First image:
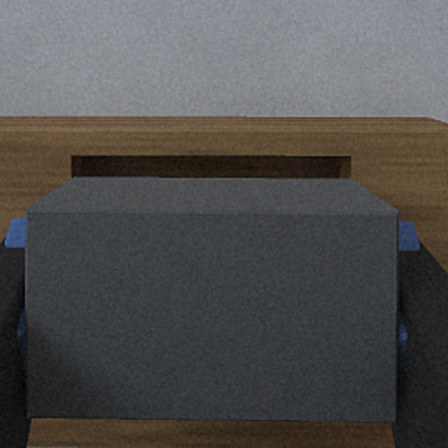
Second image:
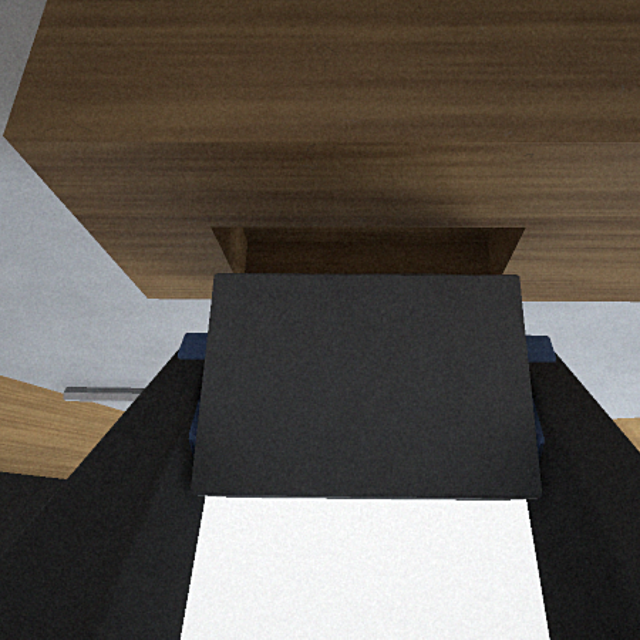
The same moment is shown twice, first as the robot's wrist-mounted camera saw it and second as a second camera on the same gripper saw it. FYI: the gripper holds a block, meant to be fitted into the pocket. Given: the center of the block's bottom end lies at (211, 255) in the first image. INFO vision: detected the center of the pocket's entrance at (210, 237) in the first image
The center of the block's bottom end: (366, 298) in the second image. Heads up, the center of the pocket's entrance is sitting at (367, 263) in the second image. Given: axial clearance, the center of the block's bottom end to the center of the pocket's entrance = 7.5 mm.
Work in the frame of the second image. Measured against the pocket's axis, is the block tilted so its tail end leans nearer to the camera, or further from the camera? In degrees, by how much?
further, 3°
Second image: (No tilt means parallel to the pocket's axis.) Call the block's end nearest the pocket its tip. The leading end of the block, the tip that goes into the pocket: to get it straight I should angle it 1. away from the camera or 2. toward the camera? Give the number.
1
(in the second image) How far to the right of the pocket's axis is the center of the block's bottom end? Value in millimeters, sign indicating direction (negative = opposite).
-0.2
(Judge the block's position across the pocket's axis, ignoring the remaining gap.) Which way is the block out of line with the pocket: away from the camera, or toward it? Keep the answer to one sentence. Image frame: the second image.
It is out of line toward the camera.
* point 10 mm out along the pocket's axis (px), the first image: (210, 252)
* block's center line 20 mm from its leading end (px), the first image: (211, 287)
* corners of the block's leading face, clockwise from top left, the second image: (217, 272), (515, 274), (486, 319), (245, 317)
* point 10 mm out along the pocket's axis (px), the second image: (367, 314)
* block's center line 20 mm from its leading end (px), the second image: (365, 411)
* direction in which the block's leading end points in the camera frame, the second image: [0.01, -0.91, 0.42]
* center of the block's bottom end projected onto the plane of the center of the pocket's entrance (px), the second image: (366, 261)
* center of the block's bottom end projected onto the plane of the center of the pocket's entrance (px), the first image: (211, 244)
